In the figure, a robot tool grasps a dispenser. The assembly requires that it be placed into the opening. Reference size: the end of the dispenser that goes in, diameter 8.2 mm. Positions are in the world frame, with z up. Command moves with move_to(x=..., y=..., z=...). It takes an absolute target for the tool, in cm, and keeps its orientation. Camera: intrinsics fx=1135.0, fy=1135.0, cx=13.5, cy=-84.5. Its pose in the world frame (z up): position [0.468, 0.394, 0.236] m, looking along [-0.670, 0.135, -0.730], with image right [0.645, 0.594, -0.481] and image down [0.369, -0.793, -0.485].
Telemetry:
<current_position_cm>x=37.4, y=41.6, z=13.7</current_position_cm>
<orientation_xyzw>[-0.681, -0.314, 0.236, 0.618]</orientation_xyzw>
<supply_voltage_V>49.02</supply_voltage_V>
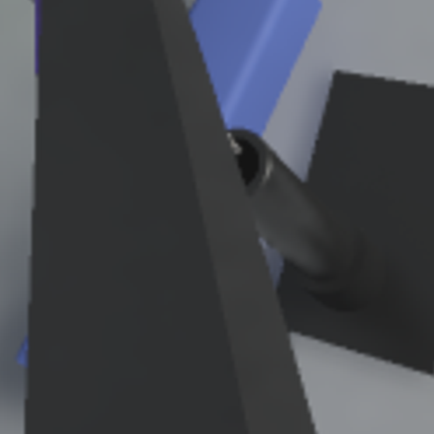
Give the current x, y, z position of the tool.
x=37.4, y=41.6, z=13.7

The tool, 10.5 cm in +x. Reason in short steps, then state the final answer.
Now at x=37.4, y=41.6, z=13.7
Move by x=10.5, y=0.0, z=0.0
x: 37.4 + 10.5 = 47.9
y: 41.6 + 0.0 = 41.6
z: 13.7 + 0.0 = 13.7
So: move_to(x=47.9, y=41.6, z=13.7)
